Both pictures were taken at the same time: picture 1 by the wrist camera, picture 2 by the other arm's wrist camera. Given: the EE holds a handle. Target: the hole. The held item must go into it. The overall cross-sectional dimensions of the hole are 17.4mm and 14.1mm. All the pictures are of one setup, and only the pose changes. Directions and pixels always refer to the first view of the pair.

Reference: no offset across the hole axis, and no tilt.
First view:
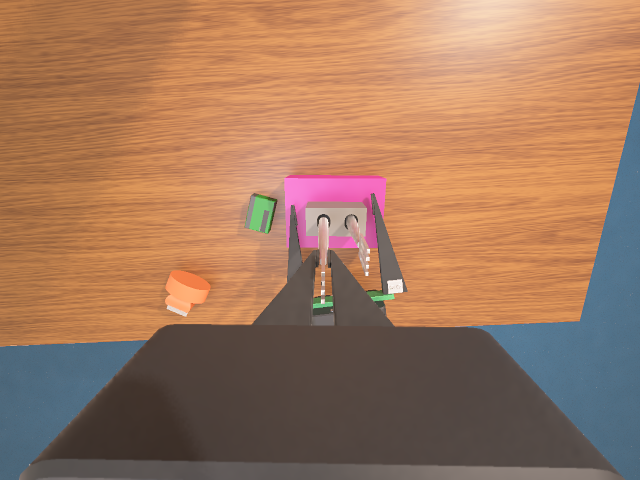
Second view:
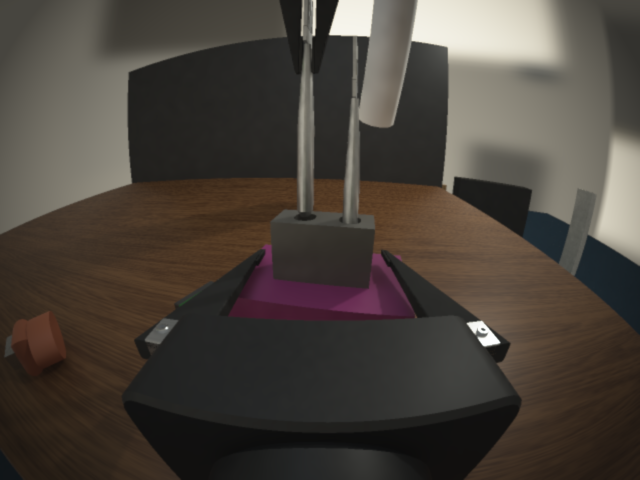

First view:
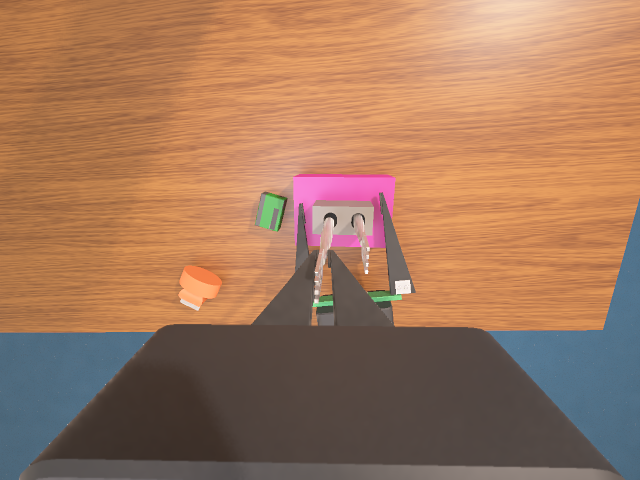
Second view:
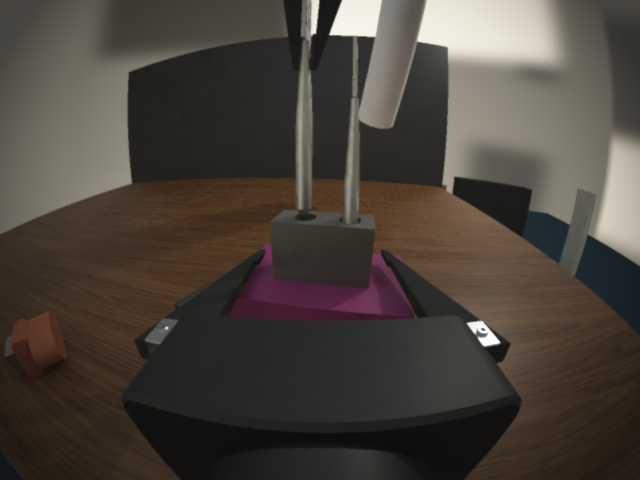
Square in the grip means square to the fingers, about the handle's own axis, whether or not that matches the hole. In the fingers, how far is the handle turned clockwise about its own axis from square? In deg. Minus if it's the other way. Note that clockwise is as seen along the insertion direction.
0
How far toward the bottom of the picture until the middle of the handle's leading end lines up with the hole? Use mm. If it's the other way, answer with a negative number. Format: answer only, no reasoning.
-1.5
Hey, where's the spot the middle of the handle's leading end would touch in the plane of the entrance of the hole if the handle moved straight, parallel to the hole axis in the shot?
[329, 222]

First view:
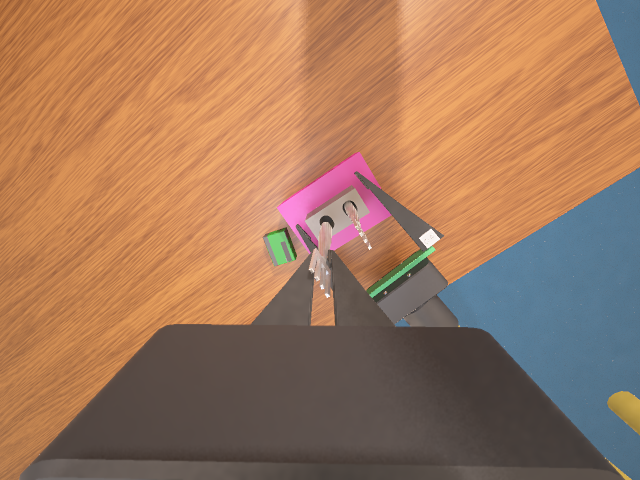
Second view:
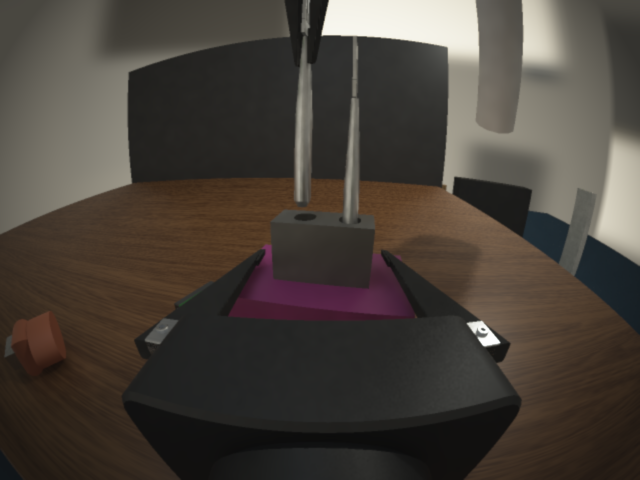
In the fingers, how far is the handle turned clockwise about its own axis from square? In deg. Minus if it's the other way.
-32
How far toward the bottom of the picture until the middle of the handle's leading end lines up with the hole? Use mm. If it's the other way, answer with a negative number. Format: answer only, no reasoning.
-2.2
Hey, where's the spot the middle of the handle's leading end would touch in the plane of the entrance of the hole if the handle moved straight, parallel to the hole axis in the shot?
[326, 225]

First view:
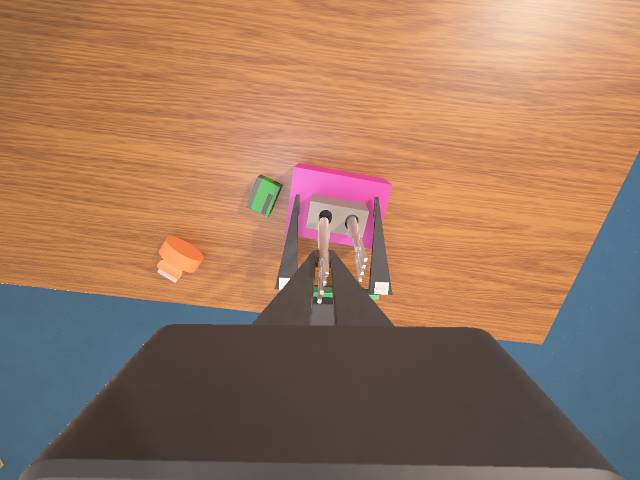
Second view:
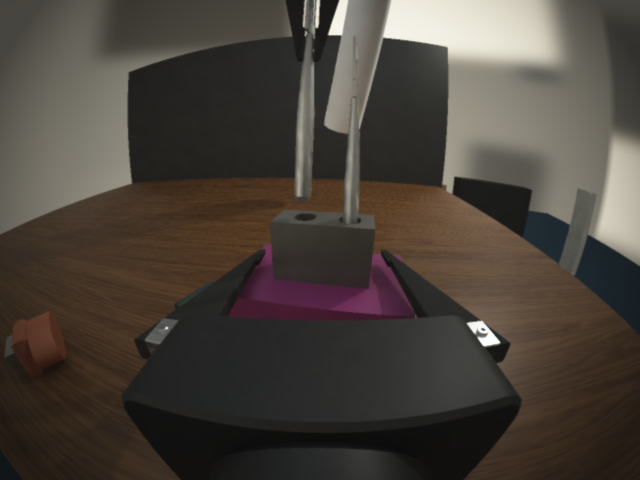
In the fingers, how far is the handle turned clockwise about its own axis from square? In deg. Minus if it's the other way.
13
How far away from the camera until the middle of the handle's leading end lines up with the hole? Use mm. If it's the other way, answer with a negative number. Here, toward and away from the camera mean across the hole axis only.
-2.2
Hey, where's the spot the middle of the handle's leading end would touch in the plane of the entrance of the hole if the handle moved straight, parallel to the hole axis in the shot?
[323, 219]
